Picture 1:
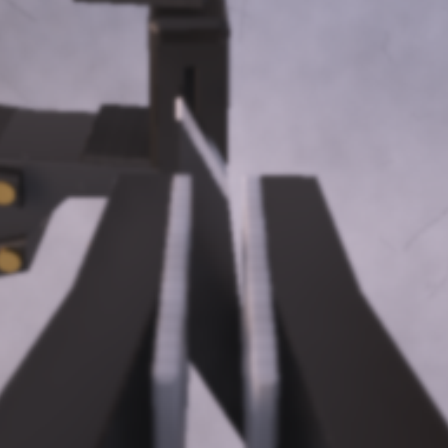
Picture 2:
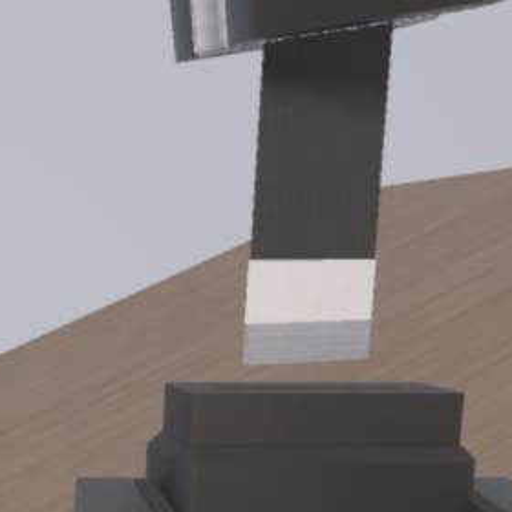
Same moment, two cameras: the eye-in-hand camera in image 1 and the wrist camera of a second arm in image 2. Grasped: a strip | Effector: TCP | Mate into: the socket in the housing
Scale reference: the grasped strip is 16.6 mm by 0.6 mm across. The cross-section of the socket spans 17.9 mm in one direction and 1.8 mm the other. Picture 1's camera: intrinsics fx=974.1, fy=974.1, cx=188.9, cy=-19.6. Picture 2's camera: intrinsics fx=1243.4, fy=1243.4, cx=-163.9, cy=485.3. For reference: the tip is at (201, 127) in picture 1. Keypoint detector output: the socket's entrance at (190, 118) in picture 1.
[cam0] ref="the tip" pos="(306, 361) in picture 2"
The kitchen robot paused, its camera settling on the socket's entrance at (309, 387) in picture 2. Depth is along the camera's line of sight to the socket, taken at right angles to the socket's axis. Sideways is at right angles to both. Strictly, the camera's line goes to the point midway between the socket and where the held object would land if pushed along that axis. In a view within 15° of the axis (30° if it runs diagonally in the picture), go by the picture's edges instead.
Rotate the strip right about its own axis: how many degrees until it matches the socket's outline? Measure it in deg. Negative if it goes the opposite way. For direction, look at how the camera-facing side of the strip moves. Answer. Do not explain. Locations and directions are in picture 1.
+26
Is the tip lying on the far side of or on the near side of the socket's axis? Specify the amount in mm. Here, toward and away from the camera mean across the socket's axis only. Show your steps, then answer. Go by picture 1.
Picture 1: tip at (201, 127), socket at (190, 118)
Picture 2: tip at (306, 361), socket at (309, 387)
Let g be the gap along the axis, d the offset away from picture 1's camera, and s the offset to the right in picture 1
s ≈ 1.7 mm
In picture 1 it looks 1.5 mm out along the axis: 0.51 g + 0.86 d - 0.01 s = 1.5
In picture 2 it looks 2.6 mm out along the axis: 0.99 g + 0.04 d + 0.09 s = 2.6
Solving: g = 2.5 mm, d = 0.3 mm
=> 0.3 mm to the far side
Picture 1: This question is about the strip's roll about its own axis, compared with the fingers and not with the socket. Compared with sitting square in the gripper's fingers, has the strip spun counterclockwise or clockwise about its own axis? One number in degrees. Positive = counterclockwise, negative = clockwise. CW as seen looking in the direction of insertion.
+26
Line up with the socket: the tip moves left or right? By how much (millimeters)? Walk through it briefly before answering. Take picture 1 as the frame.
Tip at (201, 127), socket at (190, 118)
Gap along the axis ≈ 2.4 mm
Pushed straight in, it lands at (201, 119)
Its miss has a component of 10.8 px right
Scale that way ≈ 6.28 px/mm
Offset = 10.8 / 6.28 = 1.7 mm
=> 1.7 mm left
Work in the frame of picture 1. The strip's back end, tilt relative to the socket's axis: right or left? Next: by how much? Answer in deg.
0 degrees
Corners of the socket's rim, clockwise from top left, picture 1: (184, 68), (196, 68), (195, 165), (184, 165)
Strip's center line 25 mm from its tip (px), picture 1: (209, 225)
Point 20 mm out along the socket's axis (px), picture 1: (194, 191)
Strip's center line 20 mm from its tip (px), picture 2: (321, 155)
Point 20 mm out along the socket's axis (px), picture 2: (324, 180)
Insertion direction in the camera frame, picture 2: [0.00, 0.98, 0.19]
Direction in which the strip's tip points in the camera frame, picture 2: [0.00, 0.98, 0.19]
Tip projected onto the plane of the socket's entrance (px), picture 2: (305, 385)
